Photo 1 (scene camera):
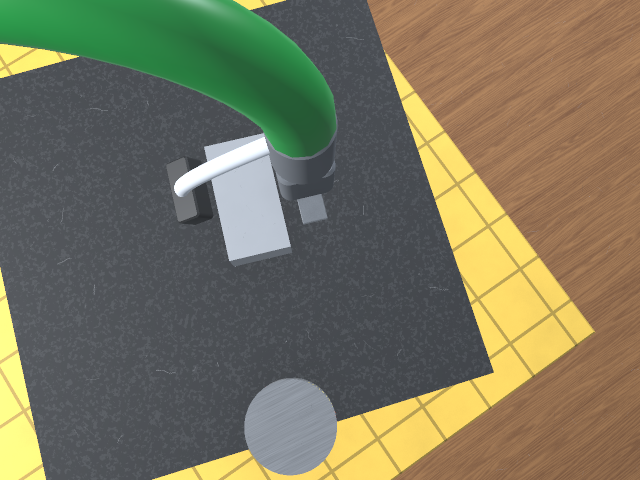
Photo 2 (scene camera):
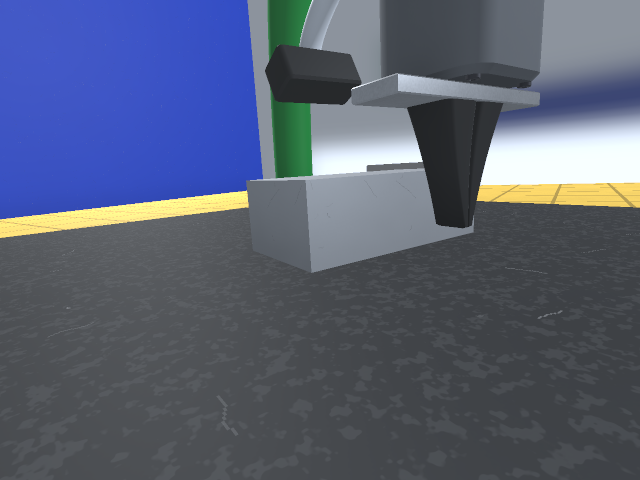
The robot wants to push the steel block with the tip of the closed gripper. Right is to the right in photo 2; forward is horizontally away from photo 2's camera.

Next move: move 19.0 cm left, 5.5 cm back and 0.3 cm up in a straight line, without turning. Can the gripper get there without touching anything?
No.
